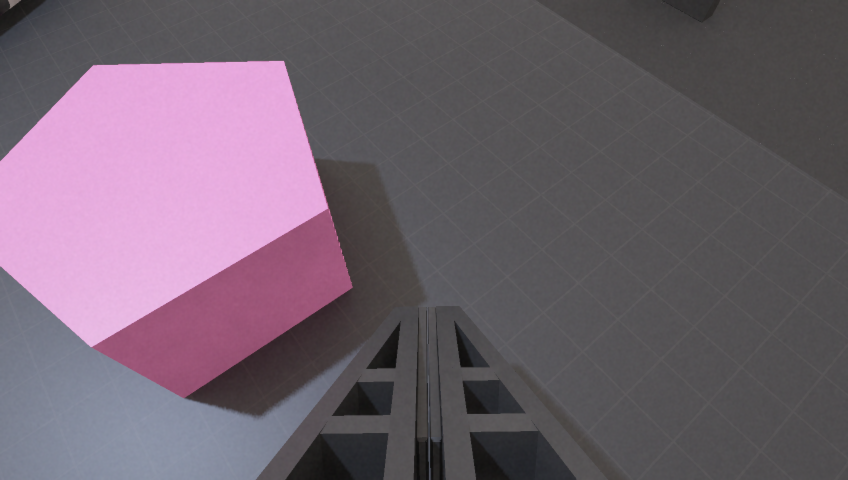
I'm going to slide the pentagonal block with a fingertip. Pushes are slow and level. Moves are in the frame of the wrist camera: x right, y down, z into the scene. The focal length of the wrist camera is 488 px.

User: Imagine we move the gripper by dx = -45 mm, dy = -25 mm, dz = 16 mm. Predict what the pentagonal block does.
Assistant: It slides, and turns counterclockwise by about 5° (seen from above).

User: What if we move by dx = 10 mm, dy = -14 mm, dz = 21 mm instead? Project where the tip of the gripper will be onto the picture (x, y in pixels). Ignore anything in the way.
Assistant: (467, 251)

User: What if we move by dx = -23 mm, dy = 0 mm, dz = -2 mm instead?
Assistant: (308, 329)

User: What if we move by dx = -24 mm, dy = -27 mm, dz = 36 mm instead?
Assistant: (339, 202)
